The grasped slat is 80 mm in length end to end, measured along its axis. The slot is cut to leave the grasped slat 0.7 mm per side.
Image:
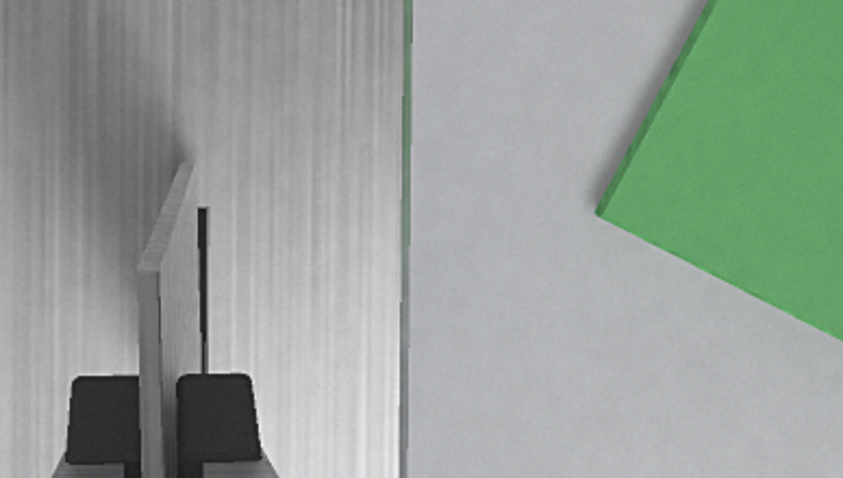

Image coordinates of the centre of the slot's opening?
(193, 345)

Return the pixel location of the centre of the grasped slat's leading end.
(192, 295)

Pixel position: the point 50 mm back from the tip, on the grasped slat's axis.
(172, 390)

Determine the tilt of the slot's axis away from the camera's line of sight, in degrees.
16.7°

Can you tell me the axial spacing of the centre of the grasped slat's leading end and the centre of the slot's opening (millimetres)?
2.4 mm

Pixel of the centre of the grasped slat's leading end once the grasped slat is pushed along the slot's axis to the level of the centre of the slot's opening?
(191, 291)

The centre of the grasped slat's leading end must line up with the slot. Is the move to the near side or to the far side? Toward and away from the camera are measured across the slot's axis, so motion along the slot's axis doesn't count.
Far side

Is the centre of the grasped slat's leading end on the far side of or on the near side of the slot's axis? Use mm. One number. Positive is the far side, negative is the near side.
-8.2

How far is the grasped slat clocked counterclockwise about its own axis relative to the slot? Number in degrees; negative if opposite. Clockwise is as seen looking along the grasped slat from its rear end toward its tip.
+1.9

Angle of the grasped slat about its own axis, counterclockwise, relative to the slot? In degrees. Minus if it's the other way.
+1.9

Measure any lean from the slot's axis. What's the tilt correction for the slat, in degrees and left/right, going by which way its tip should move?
4.3° left

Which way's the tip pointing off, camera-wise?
Away from the camera.

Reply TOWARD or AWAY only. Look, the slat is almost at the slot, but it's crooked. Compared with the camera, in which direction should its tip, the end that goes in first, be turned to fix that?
TOWARD

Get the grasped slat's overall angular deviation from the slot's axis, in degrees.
5.3°

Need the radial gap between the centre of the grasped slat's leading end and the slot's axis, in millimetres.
8.2 mm
